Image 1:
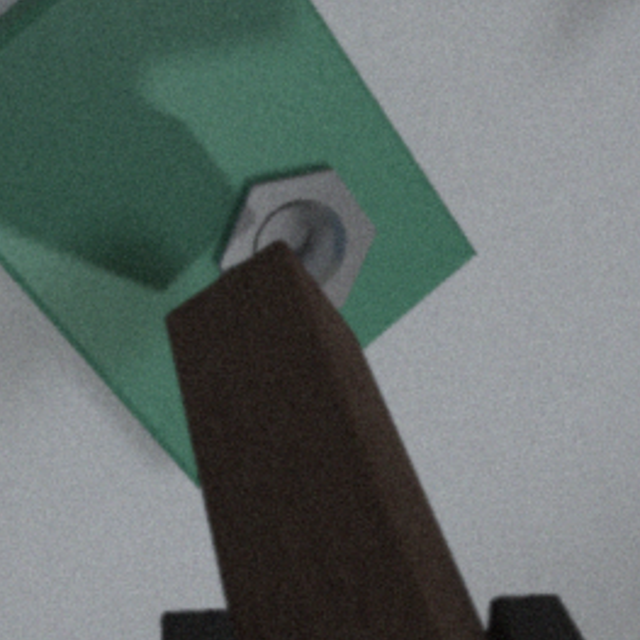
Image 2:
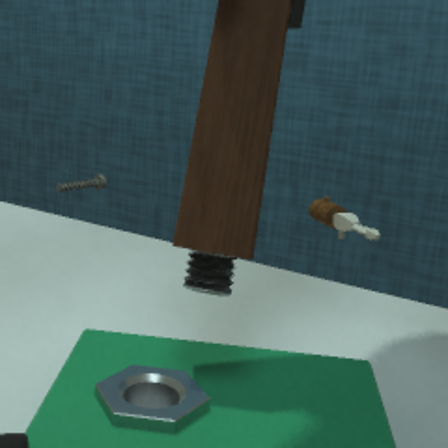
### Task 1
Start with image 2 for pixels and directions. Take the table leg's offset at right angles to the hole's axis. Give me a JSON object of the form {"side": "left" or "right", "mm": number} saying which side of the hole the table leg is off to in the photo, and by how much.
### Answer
{"side": "right", "mm": 15}
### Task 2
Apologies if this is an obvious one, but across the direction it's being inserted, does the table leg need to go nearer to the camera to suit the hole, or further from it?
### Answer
nearer
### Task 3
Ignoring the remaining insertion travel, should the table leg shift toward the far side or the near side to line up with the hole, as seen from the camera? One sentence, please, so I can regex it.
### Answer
It should shift toward the near side.
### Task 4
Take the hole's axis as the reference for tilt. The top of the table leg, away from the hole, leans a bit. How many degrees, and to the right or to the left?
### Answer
6° to the right
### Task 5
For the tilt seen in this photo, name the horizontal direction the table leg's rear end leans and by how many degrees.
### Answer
Right, 6°
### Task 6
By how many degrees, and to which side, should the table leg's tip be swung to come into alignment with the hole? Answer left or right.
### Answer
6 degrees, right
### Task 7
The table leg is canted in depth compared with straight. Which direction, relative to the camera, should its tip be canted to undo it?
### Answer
Away from the camera
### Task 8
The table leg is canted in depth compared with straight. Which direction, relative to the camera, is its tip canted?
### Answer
Toward the camera
